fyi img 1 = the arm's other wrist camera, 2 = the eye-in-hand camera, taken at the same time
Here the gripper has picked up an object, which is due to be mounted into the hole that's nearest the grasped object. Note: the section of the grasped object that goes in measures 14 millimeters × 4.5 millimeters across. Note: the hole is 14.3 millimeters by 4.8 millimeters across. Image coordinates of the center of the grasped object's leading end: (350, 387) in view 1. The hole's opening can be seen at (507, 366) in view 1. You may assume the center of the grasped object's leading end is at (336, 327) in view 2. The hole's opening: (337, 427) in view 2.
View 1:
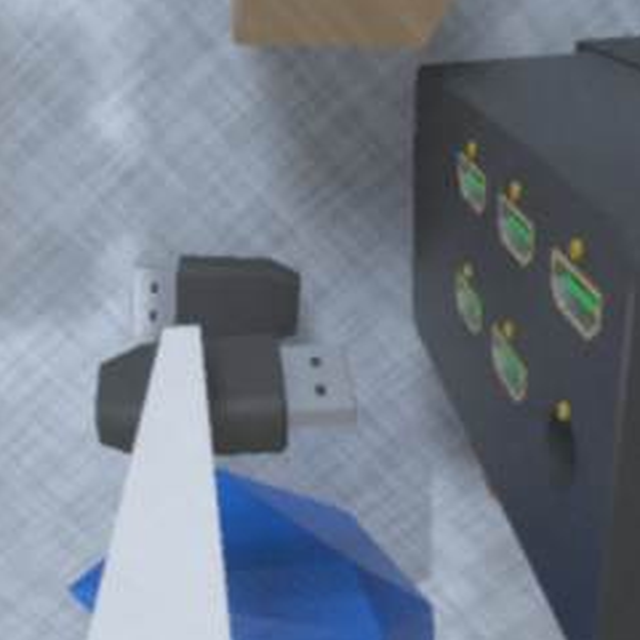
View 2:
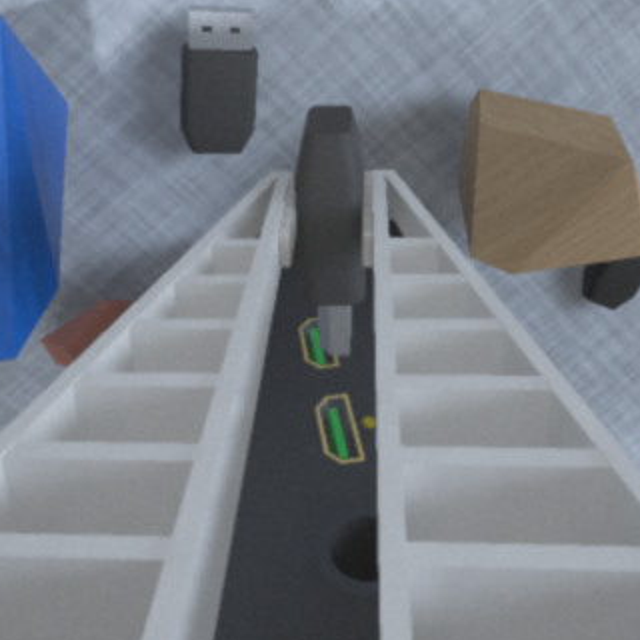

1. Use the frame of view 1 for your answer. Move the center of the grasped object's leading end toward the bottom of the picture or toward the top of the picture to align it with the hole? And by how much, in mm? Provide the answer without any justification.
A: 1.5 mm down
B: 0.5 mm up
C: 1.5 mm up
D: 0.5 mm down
C
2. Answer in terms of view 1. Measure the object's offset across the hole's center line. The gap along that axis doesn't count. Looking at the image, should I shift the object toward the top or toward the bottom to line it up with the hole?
Shift it toward the top of the image.
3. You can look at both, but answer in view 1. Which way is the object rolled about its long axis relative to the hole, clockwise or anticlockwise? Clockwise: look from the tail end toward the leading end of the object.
clockwise
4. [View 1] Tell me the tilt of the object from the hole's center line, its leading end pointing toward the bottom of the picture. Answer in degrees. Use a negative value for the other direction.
0.0
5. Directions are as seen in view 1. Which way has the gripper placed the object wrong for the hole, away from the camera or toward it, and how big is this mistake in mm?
Toward the camera, 2.7 mm.
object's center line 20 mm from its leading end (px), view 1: (200, 396)
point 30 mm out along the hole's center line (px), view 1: (284, 380)
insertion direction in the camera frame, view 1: [1.00, -0.06, -0.05]
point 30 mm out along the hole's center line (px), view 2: (332, 267)
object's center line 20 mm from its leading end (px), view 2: (331, 207)
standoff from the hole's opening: 21.5 mm
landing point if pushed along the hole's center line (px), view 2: (340, 441)
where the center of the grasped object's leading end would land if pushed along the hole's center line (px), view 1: (513, 377)
